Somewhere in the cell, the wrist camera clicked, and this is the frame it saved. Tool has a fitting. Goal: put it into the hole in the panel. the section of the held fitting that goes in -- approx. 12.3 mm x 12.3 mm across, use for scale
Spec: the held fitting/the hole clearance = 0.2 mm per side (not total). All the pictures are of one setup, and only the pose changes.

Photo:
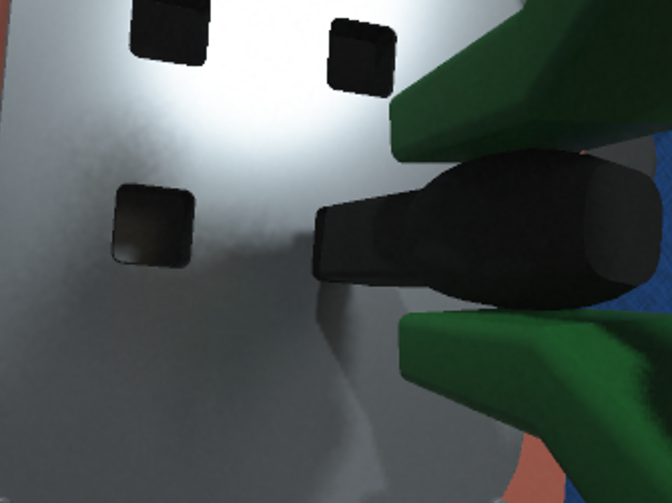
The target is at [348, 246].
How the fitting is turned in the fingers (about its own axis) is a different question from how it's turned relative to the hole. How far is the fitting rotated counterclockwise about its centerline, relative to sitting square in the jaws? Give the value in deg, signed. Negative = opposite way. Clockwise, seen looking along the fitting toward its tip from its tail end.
-11
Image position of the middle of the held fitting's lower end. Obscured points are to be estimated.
[351, 246]
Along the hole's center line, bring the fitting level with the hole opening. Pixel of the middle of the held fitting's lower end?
[334, 248]
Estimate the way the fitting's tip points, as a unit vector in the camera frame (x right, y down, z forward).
[-0.42, 0.02, 0.91]

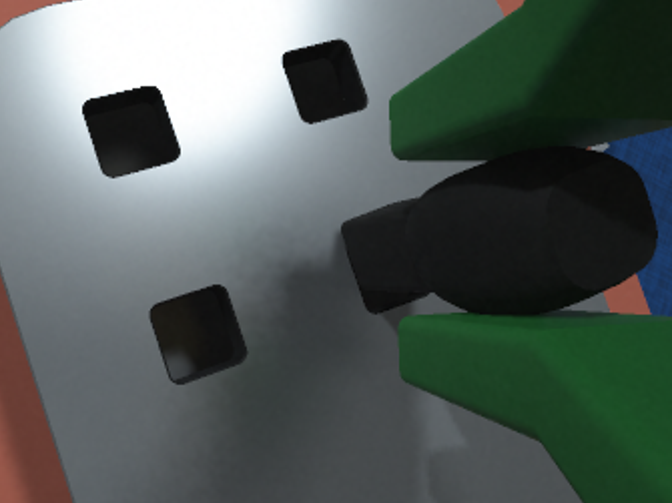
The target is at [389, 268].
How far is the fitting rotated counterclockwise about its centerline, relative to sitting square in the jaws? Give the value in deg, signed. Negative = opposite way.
18
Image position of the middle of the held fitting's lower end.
[379, 246]
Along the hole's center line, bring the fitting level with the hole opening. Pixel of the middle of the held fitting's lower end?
[377, 246]
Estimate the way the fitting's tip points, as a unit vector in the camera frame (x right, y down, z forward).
[-0.24, 0.02, 0.97]

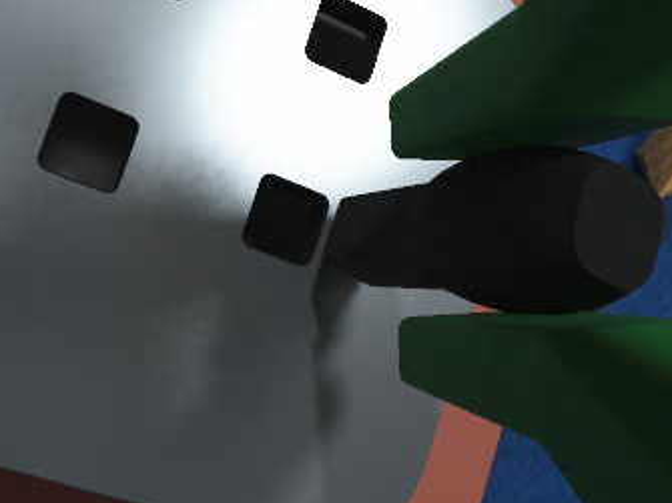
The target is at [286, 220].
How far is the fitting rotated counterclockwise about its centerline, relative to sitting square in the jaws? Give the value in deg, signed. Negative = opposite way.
-22
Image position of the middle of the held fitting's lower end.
[357, 242]
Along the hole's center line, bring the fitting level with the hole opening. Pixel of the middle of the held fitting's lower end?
[346, 243]
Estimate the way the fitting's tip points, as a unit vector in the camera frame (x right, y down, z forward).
[-0.38, 0.00, 0.92]

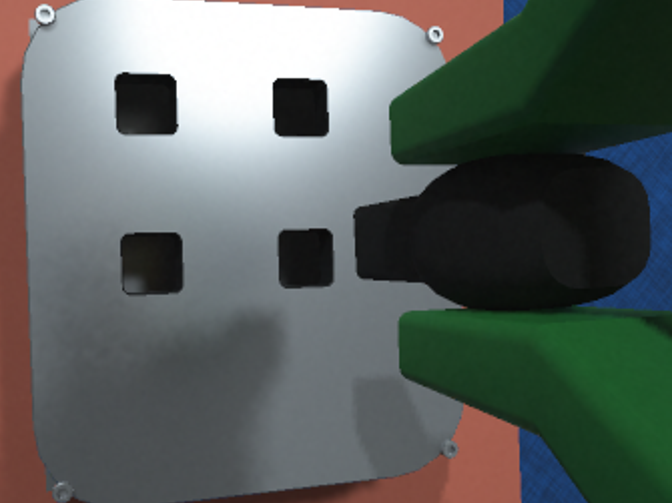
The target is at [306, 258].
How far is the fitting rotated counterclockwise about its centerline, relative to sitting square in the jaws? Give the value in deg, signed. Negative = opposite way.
1
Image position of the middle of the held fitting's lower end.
[387, 241]
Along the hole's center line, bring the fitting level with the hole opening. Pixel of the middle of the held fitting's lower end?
[305, 249]
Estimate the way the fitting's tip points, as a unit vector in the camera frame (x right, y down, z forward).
[-0.19, -0.01, 0.98]

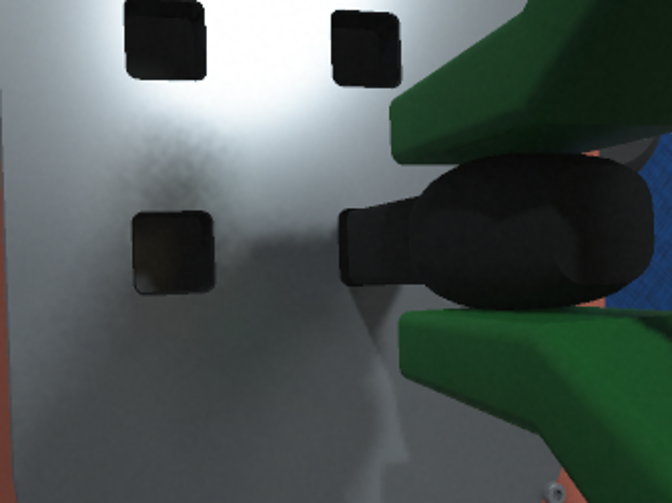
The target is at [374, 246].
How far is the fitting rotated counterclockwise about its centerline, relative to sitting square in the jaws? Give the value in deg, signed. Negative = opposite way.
0
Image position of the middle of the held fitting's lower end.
[379, 246]
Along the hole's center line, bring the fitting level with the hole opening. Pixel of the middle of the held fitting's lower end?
[374, 246]
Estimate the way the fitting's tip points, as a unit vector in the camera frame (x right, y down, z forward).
[-0.24, 0.02, 0.97]

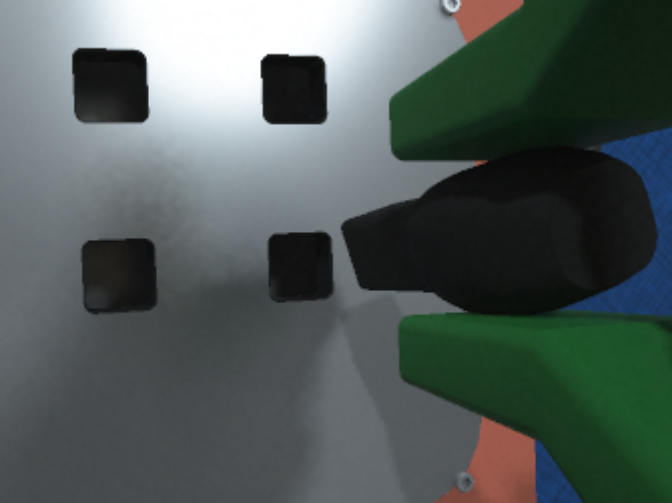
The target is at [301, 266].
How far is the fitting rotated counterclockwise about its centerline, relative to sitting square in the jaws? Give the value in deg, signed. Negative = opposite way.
17
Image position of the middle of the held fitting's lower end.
[379, 246]
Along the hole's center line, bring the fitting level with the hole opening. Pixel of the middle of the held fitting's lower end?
[334, 247]
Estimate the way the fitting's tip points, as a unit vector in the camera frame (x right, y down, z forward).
[-0.24, 0.02, 0.97]

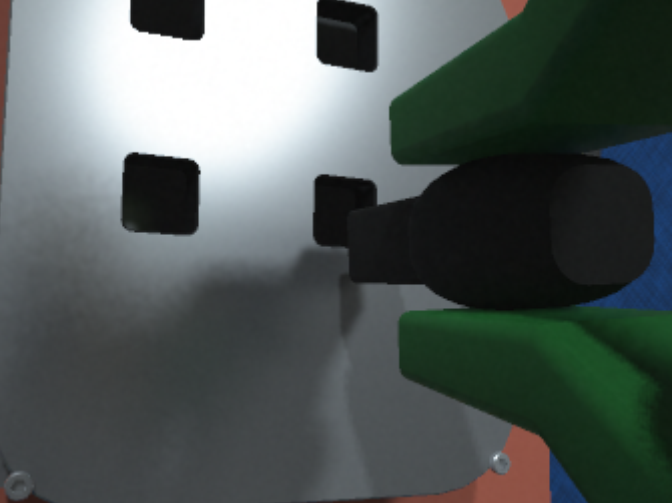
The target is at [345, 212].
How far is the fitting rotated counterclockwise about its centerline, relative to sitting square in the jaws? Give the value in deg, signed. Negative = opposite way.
0
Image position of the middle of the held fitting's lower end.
[379, 246]
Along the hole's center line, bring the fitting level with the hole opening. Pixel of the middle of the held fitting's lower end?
[349, 252]
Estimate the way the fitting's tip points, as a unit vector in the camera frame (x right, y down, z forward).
[-0.24, 0.02, 0.97]

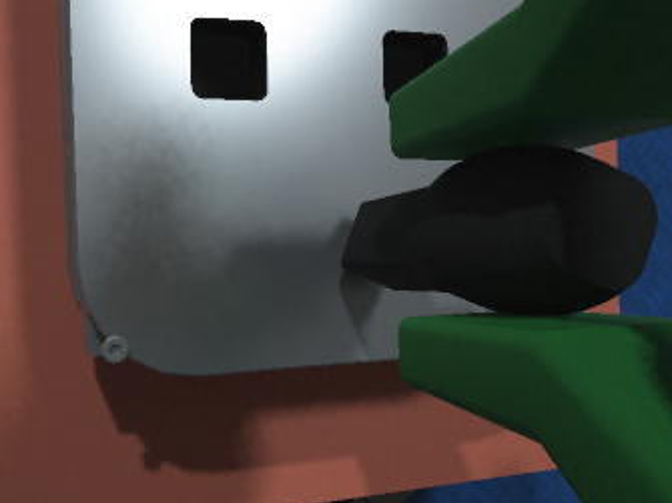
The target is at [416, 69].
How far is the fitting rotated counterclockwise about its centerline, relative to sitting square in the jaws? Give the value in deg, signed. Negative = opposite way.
-23
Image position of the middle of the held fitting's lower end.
[379, 246]
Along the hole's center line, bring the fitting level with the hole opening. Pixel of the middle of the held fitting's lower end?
[366, 246]
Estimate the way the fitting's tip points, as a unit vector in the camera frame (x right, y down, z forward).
[-0.24, 0.02, 0.97]
